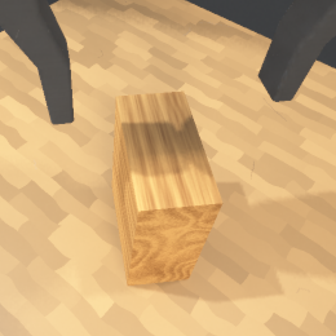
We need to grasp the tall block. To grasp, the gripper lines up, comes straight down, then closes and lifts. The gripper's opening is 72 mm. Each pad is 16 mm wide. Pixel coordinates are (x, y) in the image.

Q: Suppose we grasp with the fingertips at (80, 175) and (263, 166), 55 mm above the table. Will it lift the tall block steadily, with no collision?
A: Yes.
